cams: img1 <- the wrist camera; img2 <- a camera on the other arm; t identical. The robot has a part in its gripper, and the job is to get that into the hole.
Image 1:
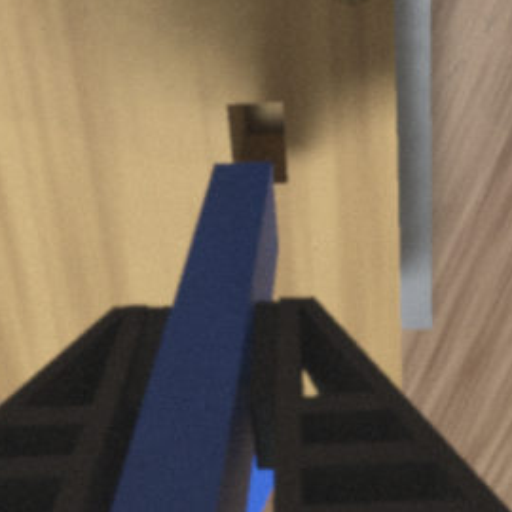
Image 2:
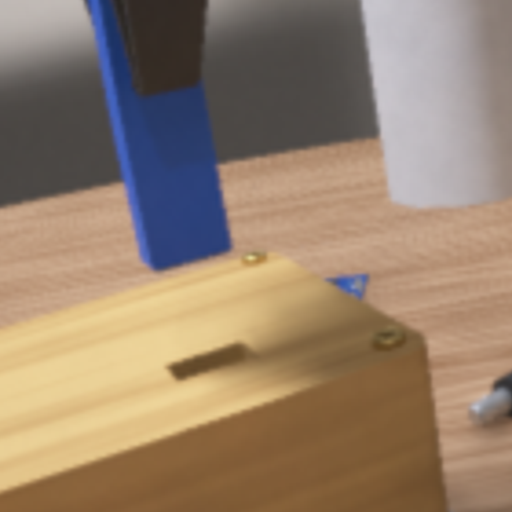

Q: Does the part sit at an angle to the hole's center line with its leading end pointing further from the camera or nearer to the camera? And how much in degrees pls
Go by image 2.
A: 0°
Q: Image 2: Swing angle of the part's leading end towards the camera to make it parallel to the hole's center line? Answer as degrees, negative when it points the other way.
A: 0
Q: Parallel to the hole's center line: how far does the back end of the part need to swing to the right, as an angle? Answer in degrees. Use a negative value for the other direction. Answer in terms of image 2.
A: 0
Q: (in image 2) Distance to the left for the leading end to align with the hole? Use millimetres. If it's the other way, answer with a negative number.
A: -0.1
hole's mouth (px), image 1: (257, 144)
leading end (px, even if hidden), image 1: (247, 202)
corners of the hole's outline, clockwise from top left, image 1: (226, 104), (282, 102), (288, 183), (234, 184)
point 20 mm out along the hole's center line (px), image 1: (243, 214)
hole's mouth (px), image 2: (210, 360)
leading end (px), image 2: (187, 259)
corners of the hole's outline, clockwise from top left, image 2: (163, 365), (241, 340), (259, 355), (177, 382)
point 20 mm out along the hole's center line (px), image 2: (184, 239)
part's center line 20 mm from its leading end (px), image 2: (161, 129)
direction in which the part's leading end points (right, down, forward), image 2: [0.13, 0.92, 0.37]
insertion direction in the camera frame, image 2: [0.13, 0.92, 0.37]
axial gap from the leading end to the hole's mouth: 16.9 mm
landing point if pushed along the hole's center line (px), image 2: (210, 361)
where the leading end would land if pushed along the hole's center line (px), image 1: (259, 145)
